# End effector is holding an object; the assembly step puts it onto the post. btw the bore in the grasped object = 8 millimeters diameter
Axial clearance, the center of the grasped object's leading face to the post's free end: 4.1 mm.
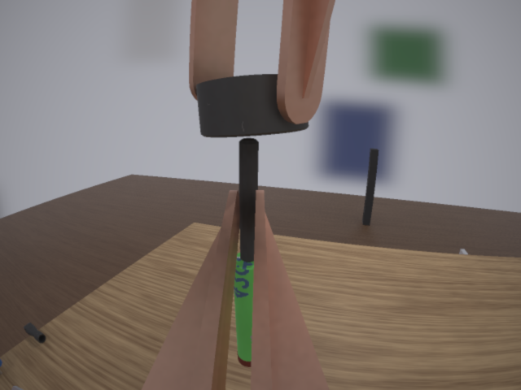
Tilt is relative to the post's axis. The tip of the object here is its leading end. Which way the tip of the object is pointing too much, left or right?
It points too much to the right.
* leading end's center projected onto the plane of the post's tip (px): (254, 141)
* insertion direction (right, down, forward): [-0.02, 0.92, 0.39]
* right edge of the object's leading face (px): (307, 127)
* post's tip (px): (248, 139)
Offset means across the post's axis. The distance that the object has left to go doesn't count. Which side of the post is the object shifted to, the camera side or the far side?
The camera side, 4.0 mm.
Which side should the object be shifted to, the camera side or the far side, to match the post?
The far side, 4.0 mm.
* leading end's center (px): (254, 130)
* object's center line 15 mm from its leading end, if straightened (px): (255, 90)
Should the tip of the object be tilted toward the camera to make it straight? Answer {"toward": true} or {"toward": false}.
{"toward": false}
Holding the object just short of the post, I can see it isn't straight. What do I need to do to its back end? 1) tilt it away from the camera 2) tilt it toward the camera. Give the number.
2
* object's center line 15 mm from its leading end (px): (251, 90)
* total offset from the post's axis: 4.6 mm
